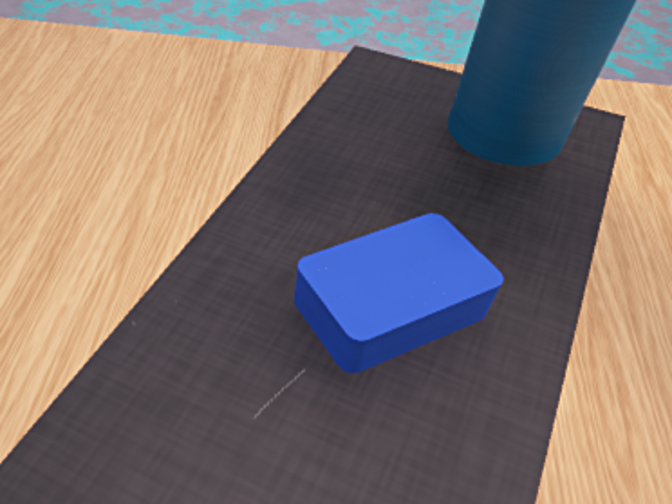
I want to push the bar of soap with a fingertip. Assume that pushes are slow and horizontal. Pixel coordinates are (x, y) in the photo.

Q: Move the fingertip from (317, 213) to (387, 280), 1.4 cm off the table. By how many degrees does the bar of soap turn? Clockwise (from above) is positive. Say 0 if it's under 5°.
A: 0
